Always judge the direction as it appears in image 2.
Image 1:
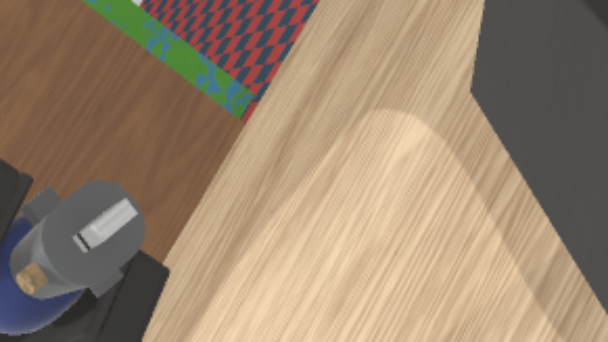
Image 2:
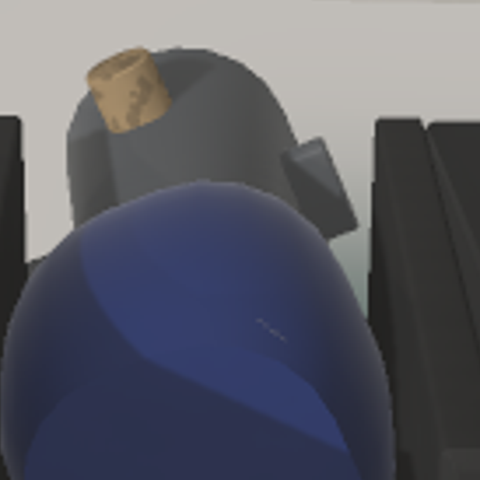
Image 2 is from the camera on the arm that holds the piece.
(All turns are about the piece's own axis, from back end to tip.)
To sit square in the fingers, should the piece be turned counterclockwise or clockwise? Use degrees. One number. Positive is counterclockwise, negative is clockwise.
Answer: -23
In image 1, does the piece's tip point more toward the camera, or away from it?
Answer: Toward
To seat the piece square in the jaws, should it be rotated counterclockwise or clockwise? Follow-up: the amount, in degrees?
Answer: Clockwise, 23°
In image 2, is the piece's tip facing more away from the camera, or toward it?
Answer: Away
